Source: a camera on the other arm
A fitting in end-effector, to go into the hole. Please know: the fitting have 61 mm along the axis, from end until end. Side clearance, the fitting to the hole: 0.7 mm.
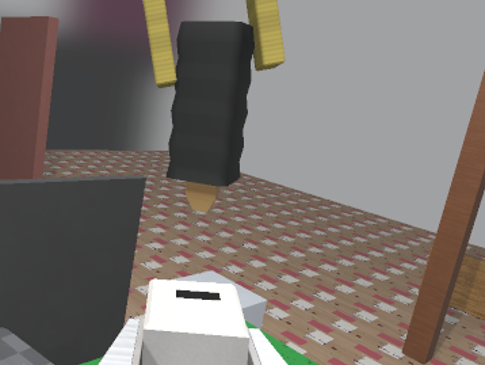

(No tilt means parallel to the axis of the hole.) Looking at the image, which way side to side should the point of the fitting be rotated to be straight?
Right

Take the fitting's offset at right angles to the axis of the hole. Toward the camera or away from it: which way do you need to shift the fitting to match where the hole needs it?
Toward

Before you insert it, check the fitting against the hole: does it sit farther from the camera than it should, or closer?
Farther
